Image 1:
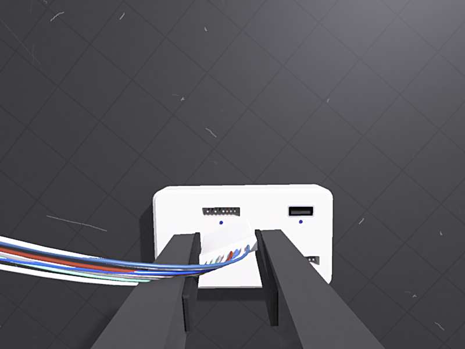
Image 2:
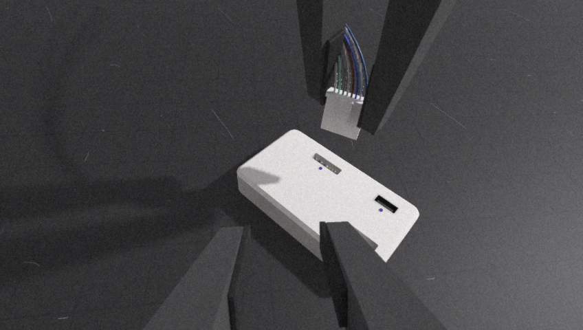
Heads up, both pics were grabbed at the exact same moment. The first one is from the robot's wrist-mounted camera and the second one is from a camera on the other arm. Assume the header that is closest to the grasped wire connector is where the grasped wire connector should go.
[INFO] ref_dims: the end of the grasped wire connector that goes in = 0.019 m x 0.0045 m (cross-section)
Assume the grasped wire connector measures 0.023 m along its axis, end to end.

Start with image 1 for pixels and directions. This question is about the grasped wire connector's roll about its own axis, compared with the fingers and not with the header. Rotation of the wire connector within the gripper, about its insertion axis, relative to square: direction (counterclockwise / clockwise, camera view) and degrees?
counterclockwise, 19°
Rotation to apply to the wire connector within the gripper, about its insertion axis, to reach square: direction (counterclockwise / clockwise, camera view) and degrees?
clockwise, 19°
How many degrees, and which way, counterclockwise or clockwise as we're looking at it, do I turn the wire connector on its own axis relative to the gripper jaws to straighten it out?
19 degrees clockwise
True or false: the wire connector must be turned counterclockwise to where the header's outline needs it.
False
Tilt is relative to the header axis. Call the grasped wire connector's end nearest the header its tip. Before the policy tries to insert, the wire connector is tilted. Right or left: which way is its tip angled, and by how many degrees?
Left, 3 degrees
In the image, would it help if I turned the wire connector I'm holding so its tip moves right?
Yes
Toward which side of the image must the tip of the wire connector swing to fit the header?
Right
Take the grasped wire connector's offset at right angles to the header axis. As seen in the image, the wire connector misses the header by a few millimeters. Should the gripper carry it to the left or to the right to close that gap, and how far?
To the left, 4.2 mm
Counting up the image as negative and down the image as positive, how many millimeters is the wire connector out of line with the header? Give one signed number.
+1.7 mm
